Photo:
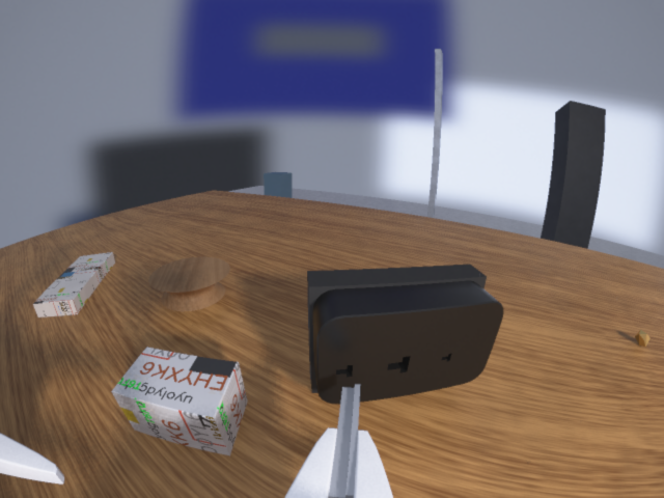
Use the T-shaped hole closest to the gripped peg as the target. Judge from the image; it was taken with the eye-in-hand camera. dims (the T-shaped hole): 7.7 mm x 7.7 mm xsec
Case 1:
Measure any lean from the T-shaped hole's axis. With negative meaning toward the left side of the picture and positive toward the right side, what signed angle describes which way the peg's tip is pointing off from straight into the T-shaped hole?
+13°
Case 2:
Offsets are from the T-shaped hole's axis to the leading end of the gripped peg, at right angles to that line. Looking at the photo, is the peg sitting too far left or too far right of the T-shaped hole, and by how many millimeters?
Too far right, 0.9 mm
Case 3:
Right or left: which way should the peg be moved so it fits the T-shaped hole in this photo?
left
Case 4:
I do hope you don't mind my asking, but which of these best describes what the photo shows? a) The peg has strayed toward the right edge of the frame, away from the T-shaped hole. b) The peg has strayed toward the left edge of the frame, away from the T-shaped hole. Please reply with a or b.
a
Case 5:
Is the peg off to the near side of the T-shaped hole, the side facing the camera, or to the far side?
near
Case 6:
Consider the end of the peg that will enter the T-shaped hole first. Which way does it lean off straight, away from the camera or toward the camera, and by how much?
Away from the camera, 4°
